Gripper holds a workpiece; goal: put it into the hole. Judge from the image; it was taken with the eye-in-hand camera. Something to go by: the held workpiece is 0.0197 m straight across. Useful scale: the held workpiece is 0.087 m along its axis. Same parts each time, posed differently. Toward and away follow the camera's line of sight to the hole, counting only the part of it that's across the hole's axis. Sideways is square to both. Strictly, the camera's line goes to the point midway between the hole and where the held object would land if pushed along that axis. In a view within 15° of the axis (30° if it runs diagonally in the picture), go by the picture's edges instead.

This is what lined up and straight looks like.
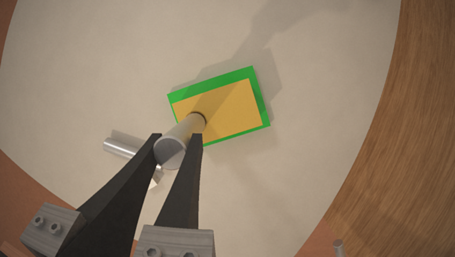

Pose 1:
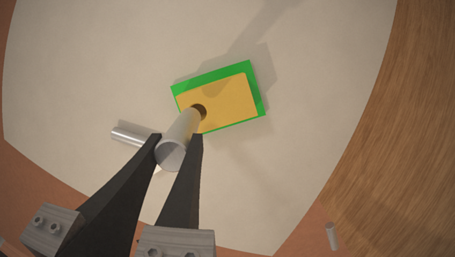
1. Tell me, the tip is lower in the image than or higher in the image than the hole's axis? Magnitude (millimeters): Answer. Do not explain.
Higher, 2.3 mm
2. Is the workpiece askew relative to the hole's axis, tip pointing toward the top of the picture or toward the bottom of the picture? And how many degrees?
Down, 0.2°

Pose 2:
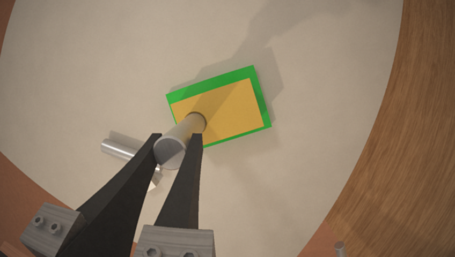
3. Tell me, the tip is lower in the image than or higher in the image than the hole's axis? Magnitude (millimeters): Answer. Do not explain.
Lower, 0.1 mm
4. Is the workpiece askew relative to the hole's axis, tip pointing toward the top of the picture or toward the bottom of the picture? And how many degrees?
0.0°

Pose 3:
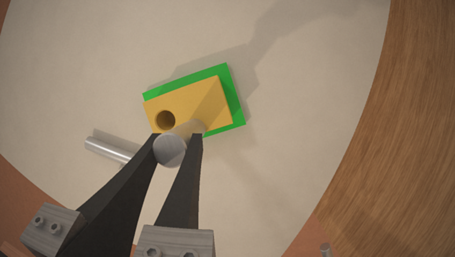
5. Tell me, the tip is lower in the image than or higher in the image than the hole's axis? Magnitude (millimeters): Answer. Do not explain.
Lower, 7.7 mm
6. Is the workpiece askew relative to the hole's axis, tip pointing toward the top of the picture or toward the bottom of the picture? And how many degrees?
Down, 4.6°

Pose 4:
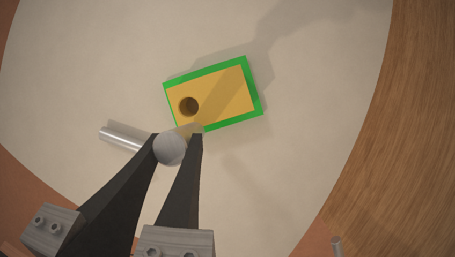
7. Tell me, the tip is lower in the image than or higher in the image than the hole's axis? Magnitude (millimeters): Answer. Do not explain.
Lower, 23.0 mm
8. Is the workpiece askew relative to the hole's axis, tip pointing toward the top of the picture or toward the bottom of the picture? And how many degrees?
Down, 5.6°

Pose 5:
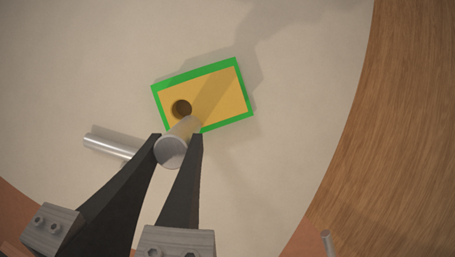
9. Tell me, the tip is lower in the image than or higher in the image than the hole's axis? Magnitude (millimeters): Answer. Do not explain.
Lower, 14.4 mm
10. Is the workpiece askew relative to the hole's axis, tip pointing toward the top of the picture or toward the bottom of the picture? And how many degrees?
Up, 0.4°

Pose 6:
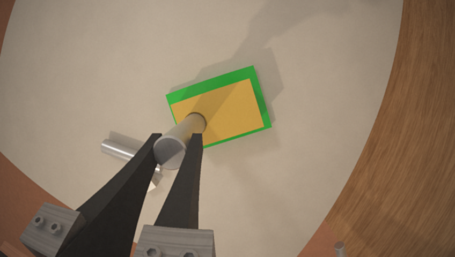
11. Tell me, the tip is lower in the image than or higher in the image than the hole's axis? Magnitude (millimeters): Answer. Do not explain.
0.0 mm
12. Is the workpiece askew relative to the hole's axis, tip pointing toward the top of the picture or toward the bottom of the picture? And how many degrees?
Down, 0.4°

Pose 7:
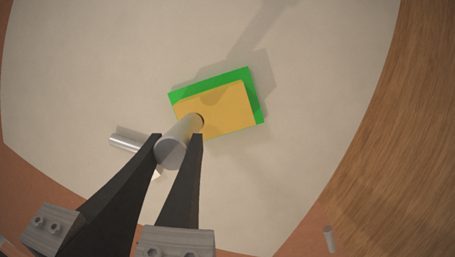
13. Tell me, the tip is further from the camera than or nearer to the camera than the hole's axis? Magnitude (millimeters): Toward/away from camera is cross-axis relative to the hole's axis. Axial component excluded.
Nearer, 6.3 mm
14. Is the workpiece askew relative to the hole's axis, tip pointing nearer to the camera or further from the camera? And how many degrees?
Further, 5.8°
